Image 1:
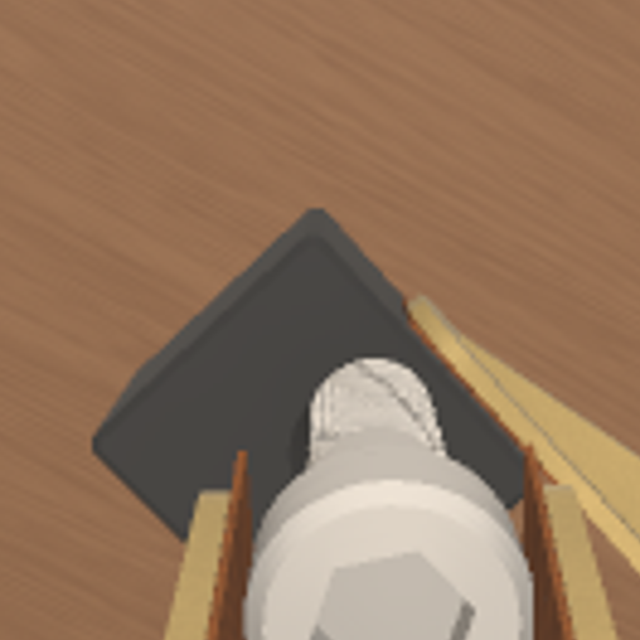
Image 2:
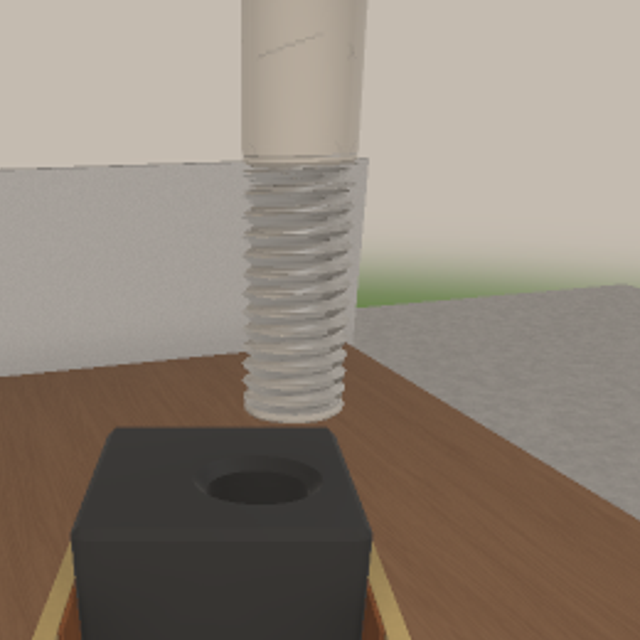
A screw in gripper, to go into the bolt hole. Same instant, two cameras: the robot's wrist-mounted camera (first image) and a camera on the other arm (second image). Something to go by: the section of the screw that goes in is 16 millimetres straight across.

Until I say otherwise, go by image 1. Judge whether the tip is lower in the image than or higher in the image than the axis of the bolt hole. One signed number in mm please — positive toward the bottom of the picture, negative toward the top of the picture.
-7.3

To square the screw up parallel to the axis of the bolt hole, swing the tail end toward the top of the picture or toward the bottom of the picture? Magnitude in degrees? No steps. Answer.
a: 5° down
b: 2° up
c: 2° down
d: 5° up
b

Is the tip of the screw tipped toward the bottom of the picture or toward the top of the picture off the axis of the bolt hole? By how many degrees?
2° up

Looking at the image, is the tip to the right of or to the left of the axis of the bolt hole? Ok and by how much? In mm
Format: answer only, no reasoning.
0.8 mm right

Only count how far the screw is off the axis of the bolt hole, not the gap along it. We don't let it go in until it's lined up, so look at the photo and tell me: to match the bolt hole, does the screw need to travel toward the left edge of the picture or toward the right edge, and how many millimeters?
Toward the left edge, 0.8 mm

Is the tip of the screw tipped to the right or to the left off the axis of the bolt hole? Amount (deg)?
0°
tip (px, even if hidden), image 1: [372, 418]
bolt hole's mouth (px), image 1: [365, 455]
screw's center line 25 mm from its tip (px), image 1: [377, 473]
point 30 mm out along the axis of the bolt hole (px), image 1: [370, 517]
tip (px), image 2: [293, 408]
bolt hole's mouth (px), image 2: [258, 478]
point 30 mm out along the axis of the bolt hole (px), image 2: [263, 276]
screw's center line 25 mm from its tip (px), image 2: [297, 234]
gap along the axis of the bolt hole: 9.8 mm
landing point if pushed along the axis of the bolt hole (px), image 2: [290, 467]
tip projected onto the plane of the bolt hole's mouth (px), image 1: [370, 402]
